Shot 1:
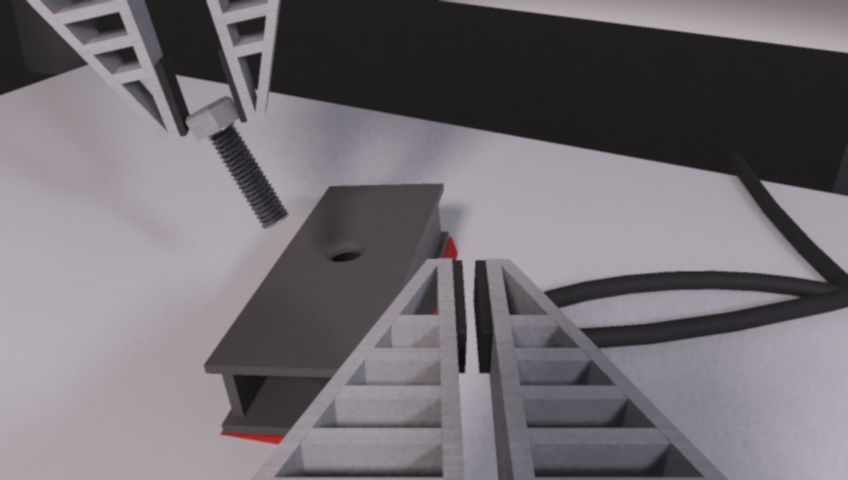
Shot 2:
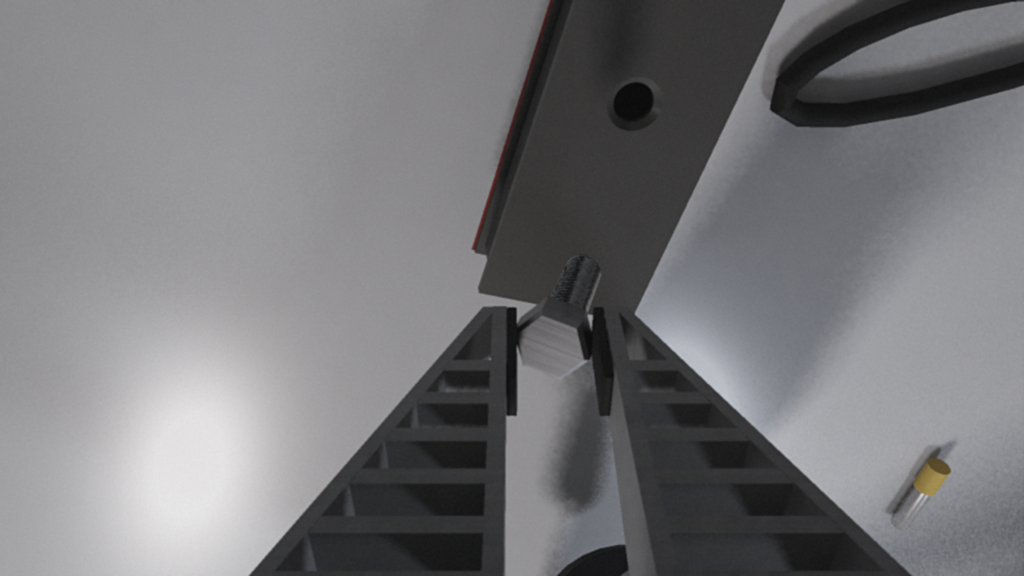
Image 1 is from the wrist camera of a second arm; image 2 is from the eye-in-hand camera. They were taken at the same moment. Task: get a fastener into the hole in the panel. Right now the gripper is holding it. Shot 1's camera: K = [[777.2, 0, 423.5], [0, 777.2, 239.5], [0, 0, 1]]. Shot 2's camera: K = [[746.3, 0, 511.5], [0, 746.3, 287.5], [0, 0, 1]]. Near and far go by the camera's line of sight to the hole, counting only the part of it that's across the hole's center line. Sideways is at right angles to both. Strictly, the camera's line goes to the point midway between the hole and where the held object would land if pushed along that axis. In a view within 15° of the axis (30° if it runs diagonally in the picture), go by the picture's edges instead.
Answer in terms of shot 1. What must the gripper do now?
Swing the fastener's back end 19° right and 12° closer to the camera, pivoting on its tip. Move the fastener 17.2 mm right and 25.0 mm farther from the camera. Then slide it straight in.
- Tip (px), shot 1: [276, 221]
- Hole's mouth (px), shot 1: [345, 251]
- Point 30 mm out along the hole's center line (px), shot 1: [328, 161]
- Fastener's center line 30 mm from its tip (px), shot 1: [214, 120]
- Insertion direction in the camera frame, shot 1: [0.11, 0.88, 0.46]
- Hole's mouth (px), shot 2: [635, 104]
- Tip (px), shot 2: [583, 270]
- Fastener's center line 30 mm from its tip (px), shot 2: [554, 337]
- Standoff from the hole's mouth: 25.7 mm
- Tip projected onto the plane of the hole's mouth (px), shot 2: [565, 212]
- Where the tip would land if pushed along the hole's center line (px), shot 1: [294, 304]

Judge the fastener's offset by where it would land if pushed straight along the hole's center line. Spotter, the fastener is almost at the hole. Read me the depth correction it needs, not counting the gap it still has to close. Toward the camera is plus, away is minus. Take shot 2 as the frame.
+18.2 mm

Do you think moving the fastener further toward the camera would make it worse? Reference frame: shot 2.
No
